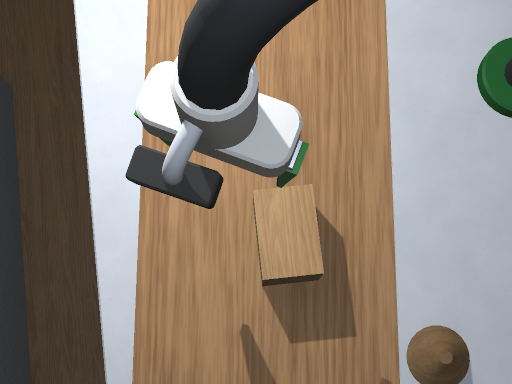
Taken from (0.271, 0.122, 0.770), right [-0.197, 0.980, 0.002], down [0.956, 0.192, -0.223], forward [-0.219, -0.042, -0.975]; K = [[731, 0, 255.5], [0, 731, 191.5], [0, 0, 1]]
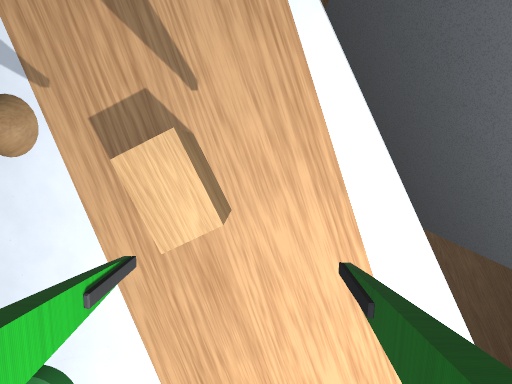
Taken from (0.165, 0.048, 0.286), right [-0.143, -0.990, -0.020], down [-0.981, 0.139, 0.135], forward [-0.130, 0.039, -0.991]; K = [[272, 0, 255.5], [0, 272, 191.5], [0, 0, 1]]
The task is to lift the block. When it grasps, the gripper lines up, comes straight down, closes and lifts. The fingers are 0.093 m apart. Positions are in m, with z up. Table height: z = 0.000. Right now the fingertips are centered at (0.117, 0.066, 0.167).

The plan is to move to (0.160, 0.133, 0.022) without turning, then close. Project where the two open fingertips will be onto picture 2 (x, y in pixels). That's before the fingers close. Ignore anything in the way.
(128, 171) and (223, 173)

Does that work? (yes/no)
yes

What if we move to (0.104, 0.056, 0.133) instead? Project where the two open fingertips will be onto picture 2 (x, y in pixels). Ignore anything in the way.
(183, 256) and (341, 261)

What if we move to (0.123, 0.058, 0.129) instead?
(177, 225) and (333, 230)

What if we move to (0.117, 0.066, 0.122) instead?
(169, 233) and (318, 237)

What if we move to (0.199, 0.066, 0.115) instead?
(148, 101) and (300, 104)

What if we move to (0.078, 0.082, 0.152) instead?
(135, 322) and (308, 328)

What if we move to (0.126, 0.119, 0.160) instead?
(35, 252) and (224, 257)

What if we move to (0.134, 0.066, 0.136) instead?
(155, 212) and (320, 216)

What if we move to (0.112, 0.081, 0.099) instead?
(161, 234) and (292, 238)
